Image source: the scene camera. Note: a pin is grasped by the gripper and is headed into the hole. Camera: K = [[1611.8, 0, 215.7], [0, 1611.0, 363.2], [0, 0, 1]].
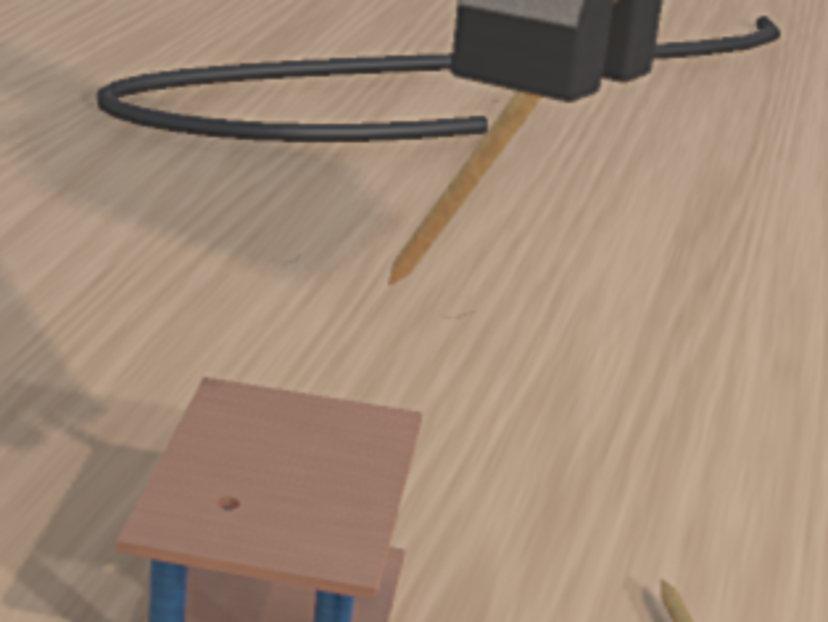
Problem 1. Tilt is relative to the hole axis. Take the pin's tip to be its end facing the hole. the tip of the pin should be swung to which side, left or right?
right
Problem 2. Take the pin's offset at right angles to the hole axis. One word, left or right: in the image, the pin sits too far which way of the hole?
right
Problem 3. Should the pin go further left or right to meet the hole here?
left
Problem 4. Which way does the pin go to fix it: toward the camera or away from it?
Toward the camera, 6 mm.
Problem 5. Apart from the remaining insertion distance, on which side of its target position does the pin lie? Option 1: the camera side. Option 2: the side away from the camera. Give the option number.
2
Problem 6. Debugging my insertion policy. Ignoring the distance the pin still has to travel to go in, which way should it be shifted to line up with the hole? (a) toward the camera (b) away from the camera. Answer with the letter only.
a
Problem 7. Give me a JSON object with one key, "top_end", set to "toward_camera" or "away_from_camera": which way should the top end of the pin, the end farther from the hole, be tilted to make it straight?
{"top_end": "away_from_camera"}
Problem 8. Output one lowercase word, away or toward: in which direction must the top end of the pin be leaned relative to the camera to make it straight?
away
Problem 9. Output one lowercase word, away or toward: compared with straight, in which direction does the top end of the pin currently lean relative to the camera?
toward
